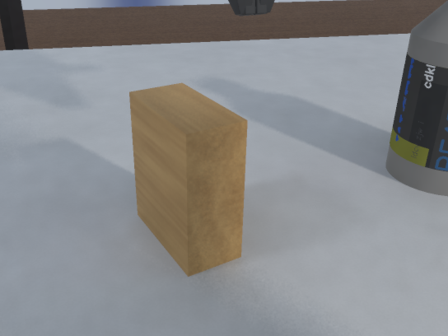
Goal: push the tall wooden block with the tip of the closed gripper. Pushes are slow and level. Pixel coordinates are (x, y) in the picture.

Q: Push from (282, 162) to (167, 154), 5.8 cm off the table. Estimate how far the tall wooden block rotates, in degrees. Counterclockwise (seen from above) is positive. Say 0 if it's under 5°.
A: -24
